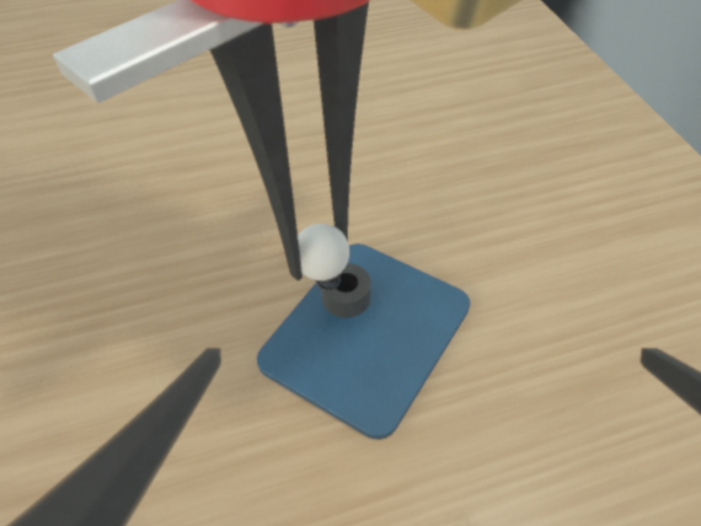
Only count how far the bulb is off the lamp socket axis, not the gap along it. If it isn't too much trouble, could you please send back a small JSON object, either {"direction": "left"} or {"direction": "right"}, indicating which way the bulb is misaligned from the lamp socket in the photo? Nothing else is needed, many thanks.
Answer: {"direction": "left"}
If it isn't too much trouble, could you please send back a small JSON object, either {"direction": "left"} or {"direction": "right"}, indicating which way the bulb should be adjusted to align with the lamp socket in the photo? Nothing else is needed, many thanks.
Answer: {"direction": "right"}
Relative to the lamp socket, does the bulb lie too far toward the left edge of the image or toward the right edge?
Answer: It lies too far toward the left edge.
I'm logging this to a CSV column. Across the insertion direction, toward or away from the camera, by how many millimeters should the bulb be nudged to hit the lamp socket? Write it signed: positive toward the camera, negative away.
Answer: -7
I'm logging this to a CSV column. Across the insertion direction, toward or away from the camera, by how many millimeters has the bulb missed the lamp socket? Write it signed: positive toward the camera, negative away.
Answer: 7
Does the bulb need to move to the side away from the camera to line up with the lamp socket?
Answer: Yes
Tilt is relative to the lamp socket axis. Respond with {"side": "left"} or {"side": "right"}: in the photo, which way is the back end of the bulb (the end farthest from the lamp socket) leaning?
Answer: {"side": "left"}
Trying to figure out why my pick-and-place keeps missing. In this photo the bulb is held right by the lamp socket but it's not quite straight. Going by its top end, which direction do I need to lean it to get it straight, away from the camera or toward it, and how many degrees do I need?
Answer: Away from the camera, 9.4°
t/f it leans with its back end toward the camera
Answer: true
